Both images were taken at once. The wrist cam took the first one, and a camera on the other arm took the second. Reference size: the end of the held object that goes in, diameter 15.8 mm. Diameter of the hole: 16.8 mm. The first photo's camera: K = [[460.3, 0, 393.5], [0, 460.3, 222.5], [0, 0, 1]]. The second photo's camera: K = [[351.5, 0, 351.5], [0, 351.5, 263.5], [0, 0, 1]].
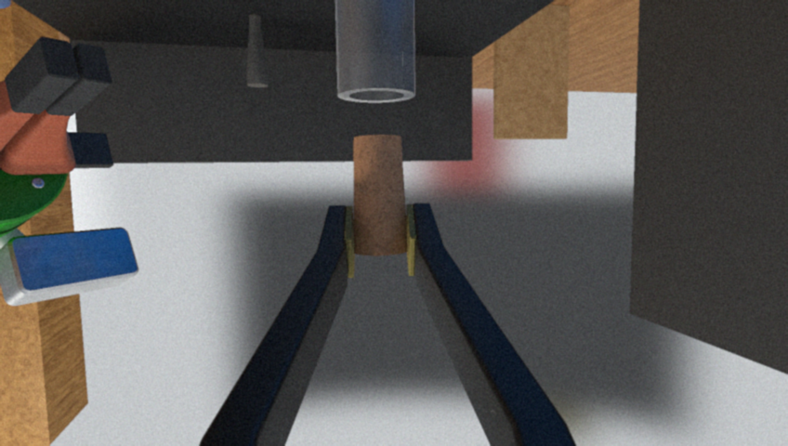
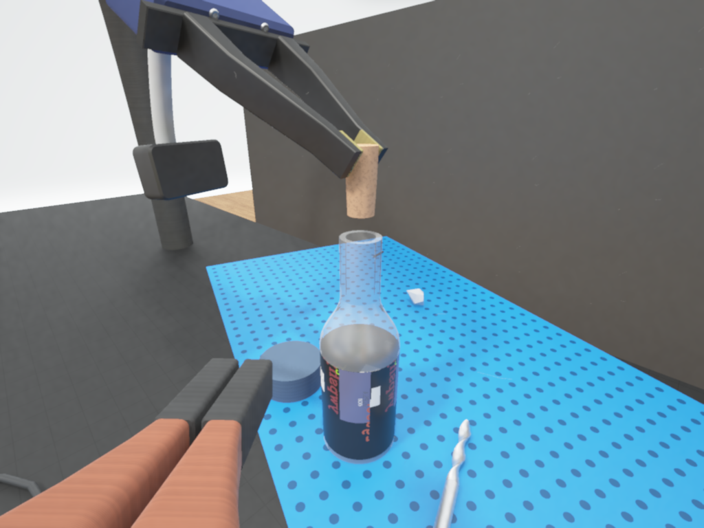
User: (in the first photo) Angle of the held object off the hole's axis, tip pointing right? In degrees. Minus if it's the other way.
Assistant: -1
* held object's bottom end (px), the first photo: (377, 137)
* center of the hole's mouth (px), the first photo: (376, 95)
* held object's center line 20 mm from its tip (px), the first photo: (379, 203)
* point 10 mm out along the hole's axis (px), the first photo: (377, 129)
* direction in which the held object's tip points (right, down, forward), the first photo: [-0.03, -1.00, -0.09]
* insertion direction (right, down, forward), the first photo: [-0.02, -1.00, -0.09]
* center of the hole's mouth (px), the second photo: (360, 236)
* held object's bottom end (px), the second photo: (360, 214)
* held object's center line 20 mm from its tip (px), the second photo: (361, 176)
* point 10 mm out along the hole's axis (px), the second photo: (360, 218)
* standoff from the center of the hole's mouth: 12.3 mm
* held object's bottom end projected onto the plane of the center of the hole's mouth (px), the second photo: (360, 236)
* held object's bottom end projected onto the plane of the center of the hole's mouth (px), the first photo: (376, 95)
